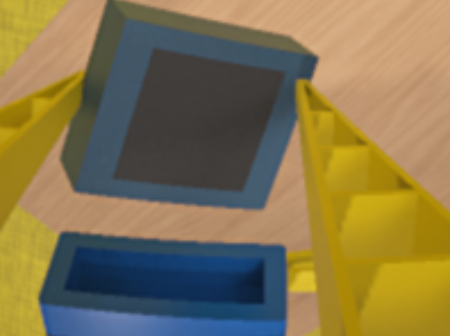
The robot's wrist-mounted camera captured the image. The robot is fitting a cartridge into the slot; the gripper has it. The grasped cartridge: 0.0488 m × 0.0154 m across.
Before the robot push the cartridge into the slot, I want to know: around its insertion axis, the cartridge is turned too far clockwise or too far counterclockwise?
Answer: Too far counterclockwise

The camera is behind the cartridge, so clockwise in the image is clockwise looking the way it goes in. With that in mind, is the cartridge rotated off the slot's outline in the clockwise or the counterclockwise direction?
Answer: It's rotated off in the counterclockwise direction.

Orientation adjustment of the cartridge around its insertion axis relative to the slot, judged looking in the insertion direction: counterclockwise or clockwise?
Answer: clockwise

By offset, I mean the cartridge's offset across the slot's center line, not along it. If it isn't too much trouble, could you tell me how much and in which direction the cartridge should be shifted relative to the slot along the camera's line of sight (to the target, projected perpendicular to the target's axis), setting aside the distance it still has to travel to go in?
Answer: 3 mm toward the camera

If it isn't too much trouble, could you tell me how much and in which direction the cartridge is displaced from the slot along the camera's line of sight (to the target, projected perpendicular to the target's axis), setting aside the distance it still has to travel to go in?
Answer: 3 mm away from the camera

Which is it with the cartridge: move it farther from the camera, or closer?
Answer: Move it closer to the camera, 3 mm.

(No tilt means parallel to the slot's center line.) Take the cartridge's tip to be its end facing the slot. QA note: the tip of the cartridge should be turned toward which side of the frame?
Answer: Right

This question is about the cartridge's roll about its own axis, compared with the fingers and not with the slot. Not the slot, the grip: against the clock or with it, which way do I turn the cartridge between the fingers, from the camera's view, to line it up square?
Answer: with

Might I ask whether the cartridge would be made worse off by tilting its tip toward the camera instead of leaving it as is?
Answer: Yes
